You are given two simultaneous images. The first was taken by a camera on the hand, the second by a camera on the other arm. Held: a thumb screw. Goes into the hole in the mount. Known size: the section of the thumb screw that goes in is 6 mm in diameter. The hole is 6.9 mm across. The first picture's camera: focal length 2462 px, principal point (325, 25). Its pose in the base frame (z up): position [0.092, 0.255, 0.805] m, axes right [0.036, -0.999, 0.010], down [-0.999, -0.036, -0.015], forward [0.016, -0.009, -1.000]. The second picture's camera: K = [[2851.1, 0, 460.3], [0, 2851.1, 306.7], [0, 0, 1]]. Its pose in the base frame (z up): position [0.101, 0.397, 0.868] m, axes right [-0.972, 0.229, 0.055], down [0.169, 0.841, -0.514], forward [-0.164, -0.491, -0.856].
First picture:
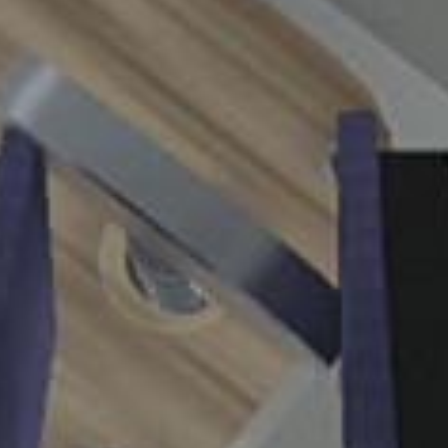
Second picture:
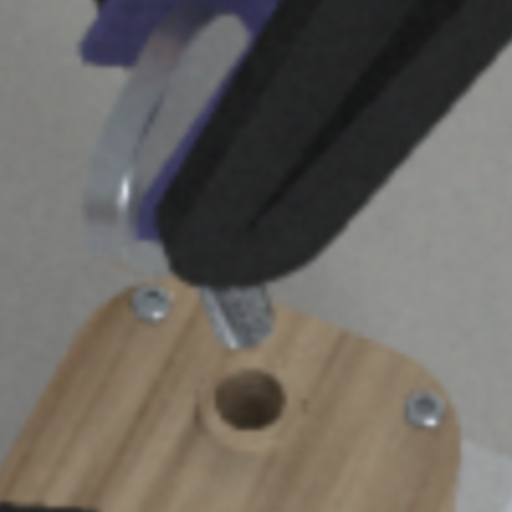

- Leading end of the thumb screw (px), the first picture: (184, 272)
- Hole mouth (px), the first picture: (172, 258)
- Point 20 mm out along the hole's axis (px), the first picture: (156, 283)
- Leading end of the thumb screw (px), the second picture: (245, 323)
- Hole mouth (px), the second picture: (250, 399)
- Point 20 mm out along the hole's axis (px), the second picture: (248, 292)
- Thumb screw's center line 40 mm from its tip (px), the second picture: (149, 87)
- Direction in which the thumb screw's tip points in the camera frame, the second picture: [0.13, 0.49, 0.86]
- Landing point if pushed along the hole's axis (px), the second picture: (246, 387)
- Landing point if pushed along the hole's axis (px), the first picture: (192, 258)

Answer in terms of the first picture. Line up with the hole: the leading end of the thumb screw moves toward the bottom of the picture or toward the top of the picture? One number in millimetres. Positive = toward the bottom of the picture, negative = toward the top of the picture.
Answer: 0.0

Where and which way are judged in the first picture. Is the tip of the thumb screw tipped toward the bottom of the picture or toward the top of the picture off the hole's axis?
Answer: Down

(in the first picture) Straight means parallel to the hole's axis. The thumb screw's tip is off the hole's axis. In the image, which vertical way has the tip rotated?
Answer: Down

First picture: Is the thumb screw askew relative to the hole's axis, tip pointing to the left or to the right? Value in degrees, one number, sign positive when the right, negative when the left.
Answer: -1

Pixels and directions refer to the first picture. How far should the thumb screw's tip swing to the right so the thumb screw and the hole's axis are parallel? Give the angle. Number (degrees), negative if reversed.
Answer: 1

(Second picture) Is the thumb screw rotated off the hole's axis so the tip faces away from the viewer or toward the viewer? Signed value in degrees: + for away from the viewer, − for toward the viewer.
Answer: 1
